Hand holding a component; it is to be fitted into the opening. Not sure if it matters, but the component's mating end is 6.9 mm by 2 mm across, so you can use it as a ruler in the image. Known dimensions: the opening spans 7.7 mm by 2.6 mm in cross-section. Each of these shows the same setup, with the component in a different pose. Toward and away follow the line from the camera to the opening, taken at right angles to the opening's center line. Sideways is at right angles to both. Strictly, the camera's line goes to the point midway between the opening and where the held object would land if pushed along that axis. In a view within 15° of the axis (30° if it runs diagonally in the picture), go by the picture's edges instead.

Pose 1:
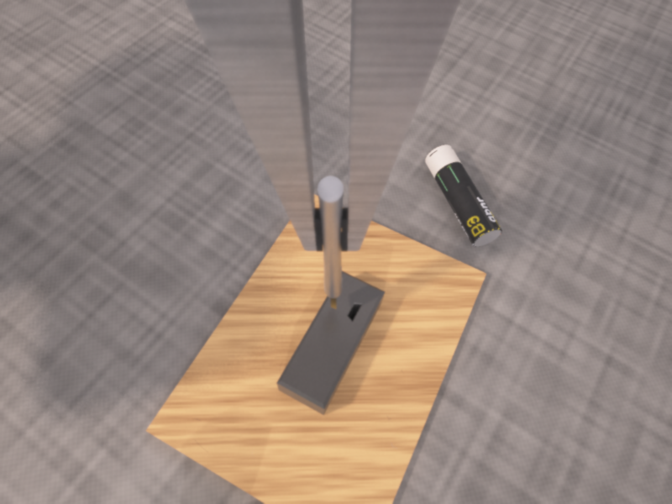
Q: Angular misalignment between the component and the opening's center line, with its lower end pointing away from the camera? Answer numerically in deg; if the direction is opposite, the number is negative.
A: -2
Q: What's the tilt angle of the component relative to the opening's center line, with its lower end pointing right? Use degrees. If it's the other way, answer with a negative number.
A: 3
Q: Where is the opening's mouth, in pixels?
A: (354, 310)

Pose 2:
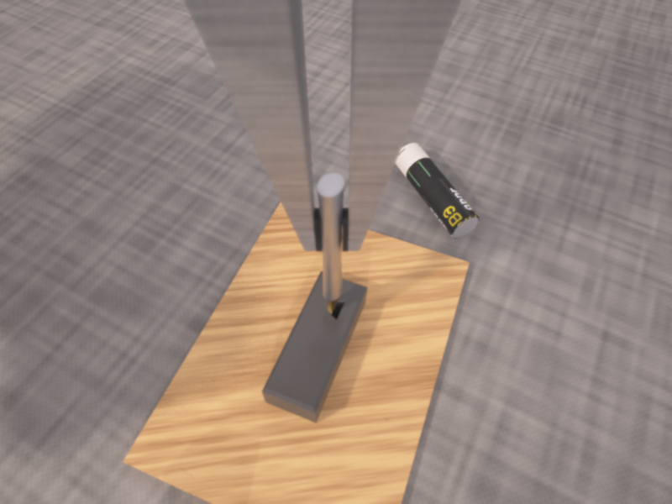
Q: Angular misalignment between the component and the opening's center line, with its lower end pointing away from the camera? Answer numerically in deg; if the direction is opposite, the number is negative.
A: 1
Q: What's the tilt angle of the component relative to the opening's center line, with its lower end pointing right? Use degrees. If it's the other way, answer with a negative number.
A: 1
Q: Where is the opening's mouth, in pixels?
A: (337, 309)

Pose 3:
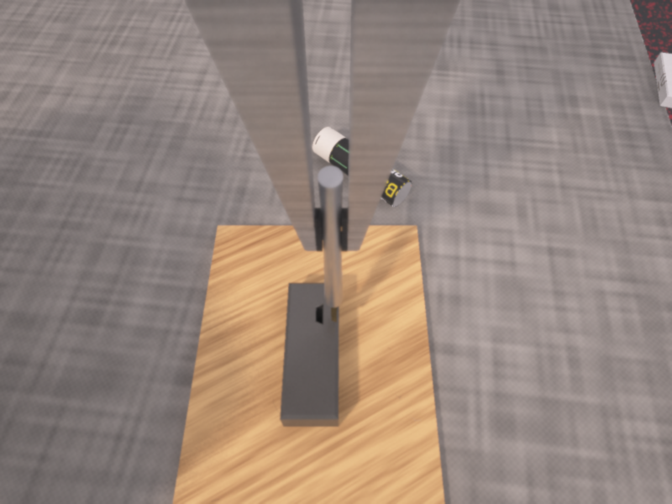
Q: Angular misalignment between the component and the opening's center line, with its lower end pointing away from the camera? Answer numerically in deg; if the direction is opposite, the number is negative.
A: -9
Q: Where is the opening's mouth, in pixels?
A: (319, 313)

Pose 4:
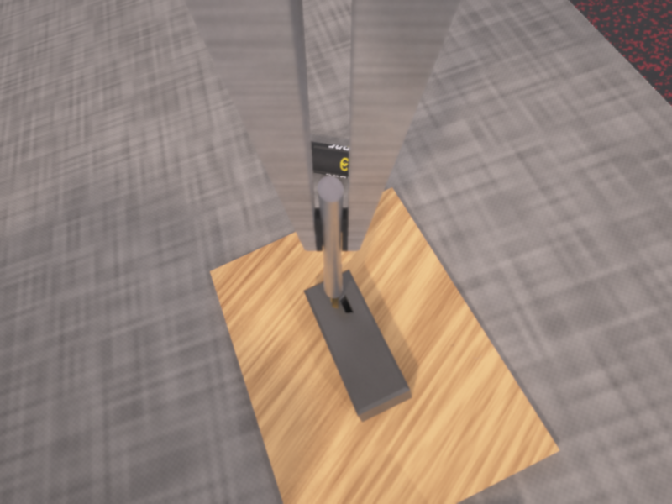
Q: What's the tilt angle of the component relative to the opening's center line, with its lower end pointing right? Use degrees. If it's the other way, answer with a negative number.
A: -10
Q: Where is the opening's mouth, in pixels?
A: (345, 304)

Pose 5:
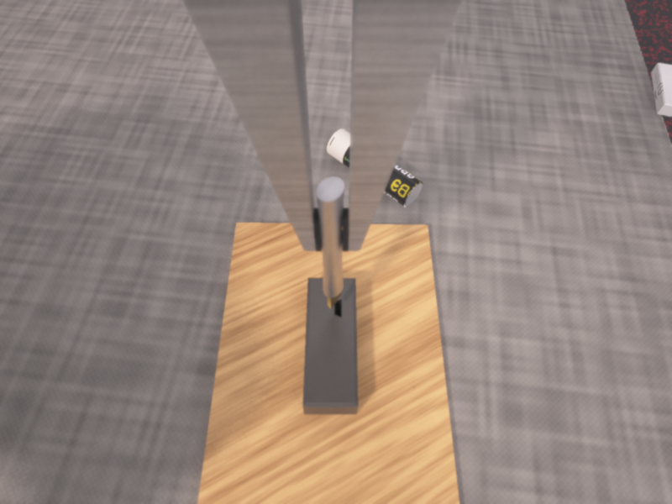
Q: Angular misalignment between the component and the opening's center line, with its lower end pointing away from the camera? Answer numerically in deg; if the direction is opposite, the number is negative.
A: 0
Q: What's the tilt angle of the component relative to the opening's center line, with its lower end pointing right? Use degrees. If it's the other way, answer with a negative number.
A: 1
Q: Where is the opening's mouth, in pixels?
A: (338, 307)

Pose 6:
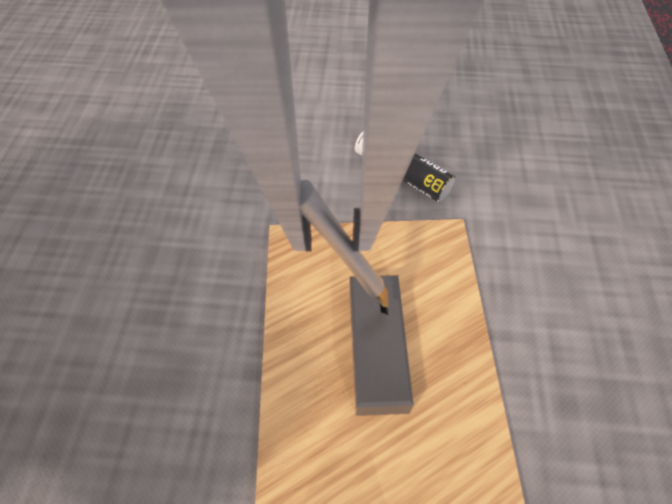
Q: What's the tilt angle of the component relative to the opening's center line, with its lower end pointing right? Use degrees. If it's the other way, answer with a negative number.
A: 23
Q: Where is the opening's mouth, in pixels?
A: (383, 305)

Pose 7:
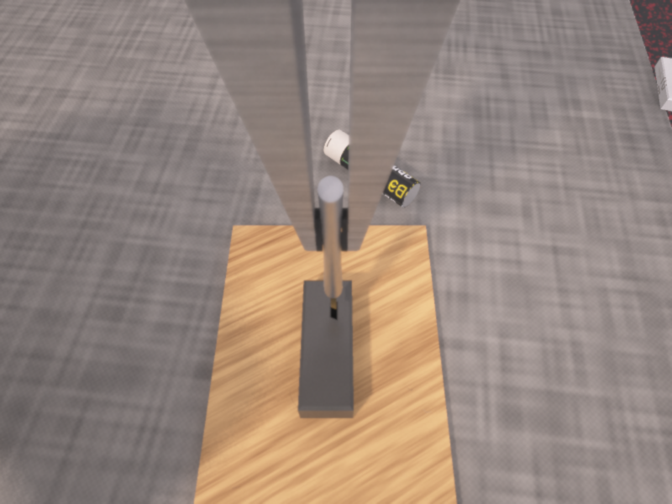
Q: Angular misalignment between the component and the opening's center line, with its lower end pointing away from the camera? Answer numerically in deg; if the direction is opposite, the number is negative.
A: 0
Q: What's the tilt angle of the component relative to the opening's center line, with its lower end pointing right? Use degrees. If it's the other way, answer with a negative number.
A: 0
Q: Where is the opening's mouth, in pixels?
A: (333, 310)

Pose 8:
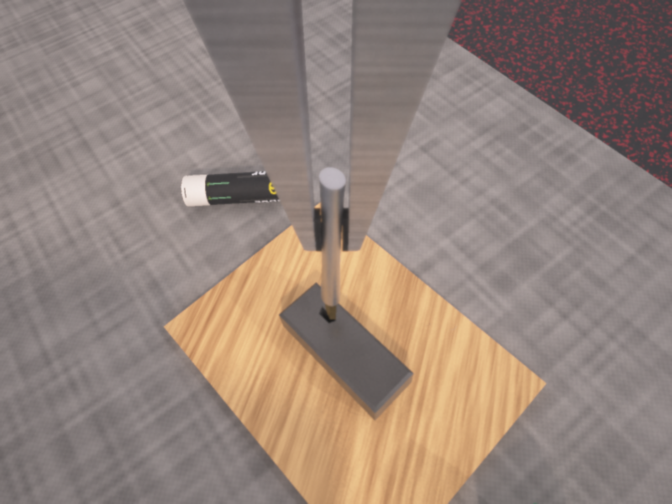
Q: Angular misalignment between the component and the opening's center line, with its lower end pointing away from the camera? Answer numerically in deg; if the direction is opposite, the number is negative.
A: -7
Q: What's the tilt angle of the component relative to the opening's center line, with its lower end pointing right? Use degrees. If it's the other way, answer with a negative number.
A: -6
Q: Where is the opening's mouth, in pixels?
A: (326, 315)
